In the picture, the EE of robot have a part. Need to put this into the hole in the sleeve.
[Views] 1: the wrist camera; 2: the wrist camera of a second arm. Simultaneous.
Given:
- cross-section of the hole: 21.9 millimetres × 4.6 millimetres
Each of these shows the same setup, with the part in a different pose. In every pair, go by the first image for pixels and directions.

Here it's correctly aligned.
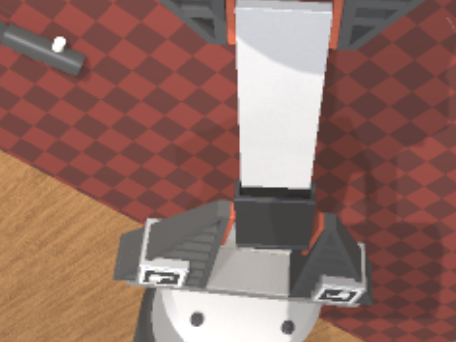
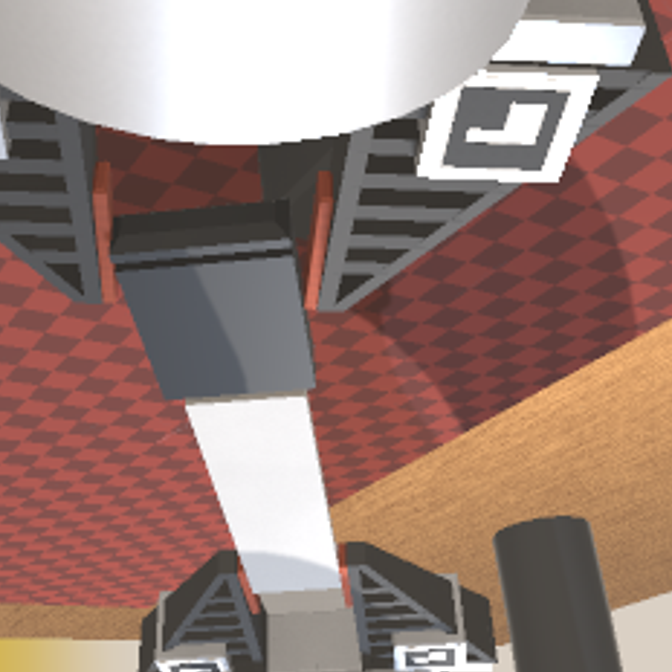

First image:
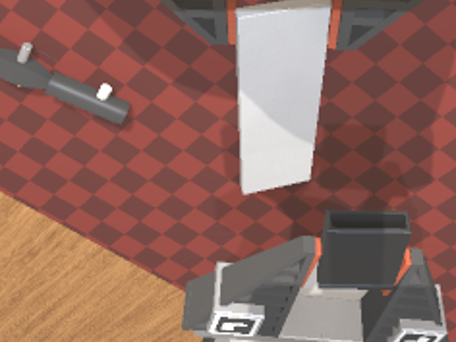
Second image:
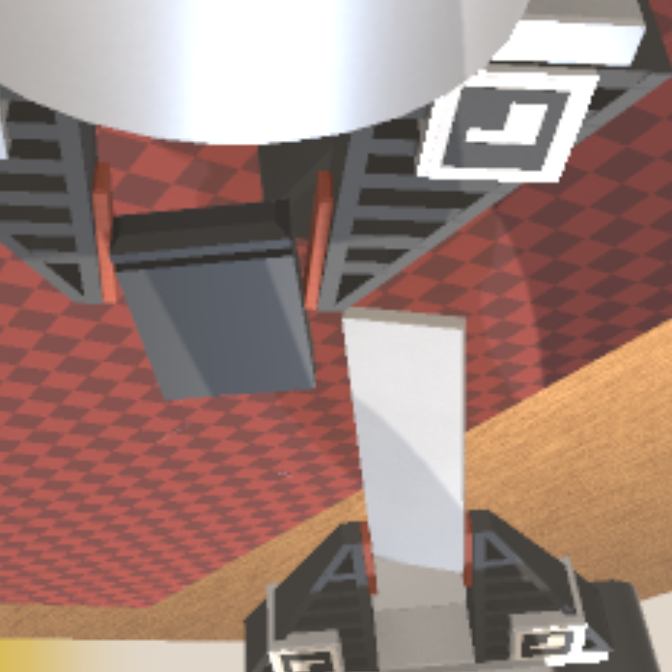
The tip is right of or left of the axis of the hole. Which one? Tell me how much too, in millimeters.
28.4 mm left
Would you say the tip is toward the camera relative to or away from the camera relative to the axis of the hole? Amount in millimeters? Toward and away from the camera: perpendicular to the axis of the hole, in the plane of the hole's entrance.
6.6 mm away
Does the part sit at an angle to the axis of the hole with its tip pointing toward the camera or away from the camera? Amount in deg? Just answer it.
5.9 degrees away
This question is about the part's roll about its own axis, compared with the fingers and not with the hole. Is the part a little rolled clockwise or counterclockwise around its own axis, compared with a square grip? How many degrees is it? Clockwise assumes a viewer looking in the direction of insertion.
16.1 degrees counterclockwise
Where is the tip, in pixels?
(275, 183)
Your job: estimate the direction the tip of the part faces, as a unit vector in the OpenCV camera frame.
[-0.06, 0.62, 0.78]

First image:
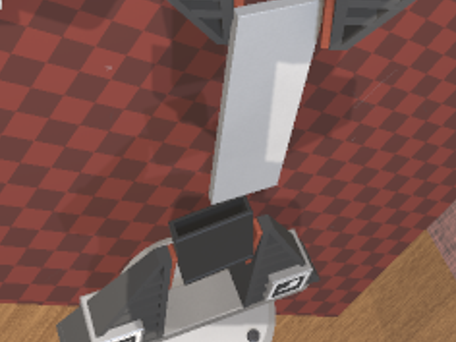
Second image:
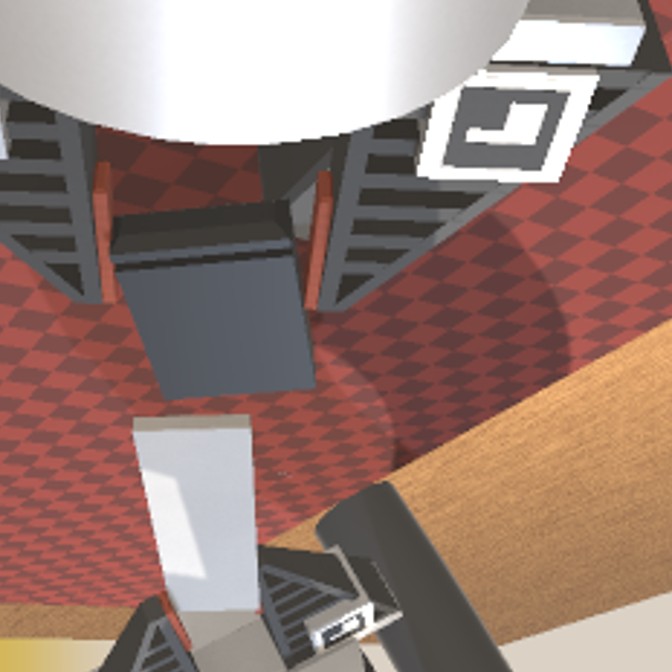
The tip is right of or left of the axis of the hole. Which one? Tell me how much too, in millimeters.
9.9 mm right
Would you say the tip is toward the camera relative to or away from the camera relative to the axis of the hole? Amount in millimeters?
2.0 mm away
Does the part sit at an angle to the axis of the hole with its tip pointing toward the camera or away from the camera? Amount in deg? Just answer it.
1.8 degrees toward
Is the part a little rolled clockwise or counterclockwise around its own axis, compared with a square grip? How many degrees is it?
24.4 degrees counterclockwise
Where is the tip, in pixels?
(243, 190)
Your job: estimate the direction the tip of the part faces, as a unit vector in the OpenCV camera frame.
[-0.17, 0.65, 0.74]

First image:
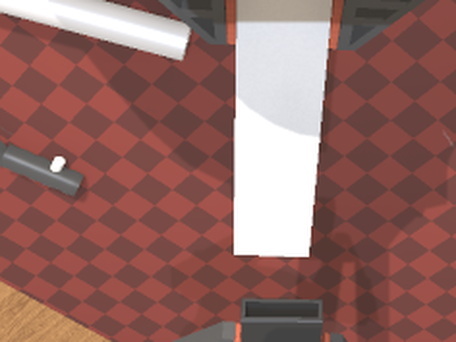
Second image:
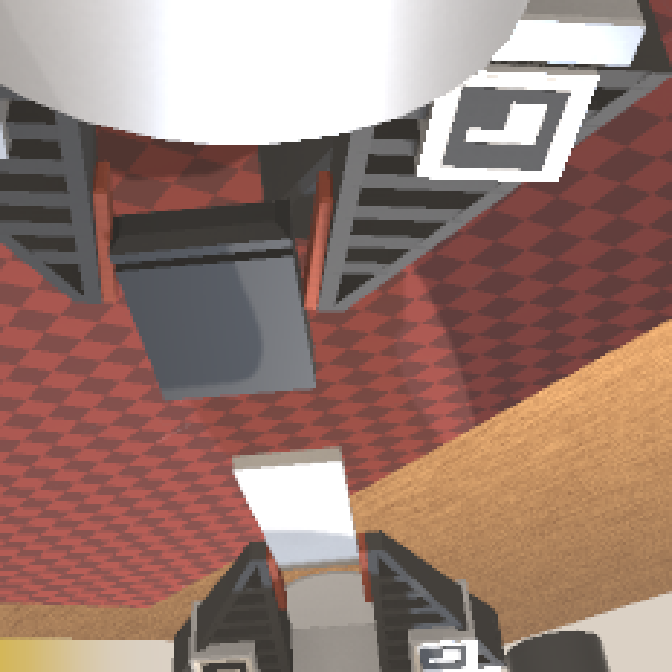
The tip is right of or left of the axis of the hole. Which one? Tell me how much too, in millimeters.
4.0 mm left
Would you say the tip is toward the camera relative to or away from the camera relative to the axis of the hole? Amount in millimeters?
1.1 mm away
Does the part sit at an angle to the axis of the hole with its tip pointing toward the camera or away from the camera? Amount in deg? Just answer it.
10.5 degrees toward
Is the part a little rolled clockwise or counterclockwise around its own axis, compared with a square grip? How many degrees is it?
0.0 degrees
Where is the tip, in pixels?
(271, 252)
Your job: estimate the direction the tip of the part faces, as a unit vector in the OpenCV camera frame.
[-0.07, 0.85, 0.52]

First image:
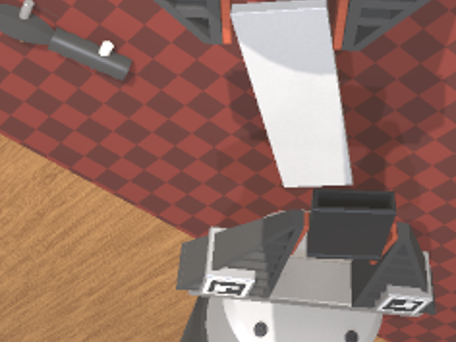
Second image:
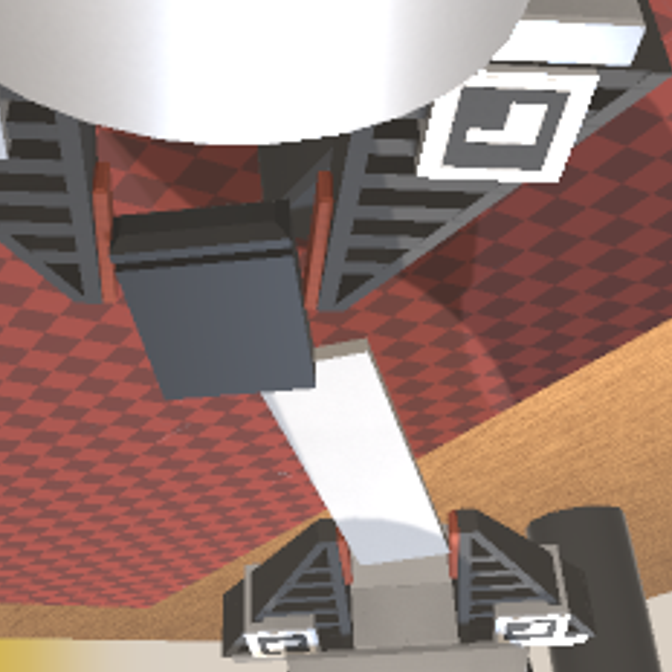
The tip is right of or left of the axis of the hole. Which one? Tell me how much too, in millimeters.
11.5 mm left
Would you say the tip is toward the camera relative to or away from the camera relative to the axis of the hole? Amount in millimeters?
2.5 mm away
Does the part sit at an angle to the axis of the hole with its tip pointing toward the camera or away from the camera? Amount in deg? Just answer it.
2.2 degrees away
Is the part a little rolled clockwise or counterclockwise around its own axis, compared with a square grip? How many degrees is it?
0.0 degrees
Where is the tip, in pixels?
(318, 181)
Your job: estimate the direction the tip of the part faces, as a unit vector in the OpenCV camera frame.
[0.11, 0.61, 0.78]

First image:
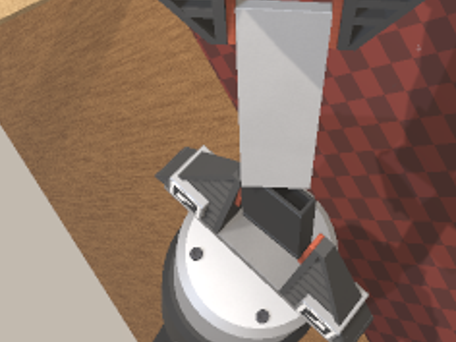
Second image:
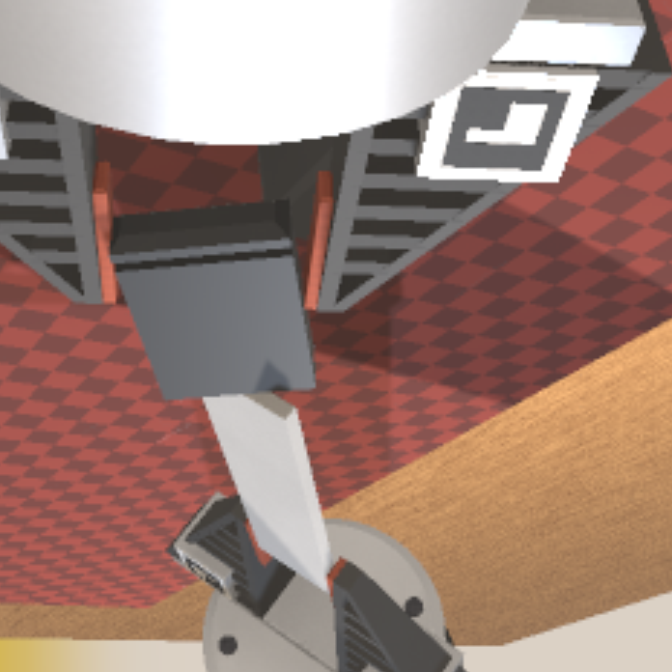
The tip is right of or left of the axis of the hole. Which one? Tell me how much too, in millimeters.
0.4 mm left
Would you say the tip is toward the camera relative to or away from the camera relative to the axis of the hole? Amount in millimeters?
0.5 mm toward
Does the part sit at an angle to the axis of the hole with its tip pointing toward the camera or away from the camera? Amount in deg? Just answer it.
2.2 degrees toward
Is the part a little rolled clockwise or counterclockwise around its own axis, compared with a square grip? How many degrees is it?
0.0 degrees
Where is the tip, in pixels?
(275, 183)
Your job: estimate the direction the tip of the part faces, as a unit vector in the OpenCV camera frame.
[-0.06, 0.62, 0.78]
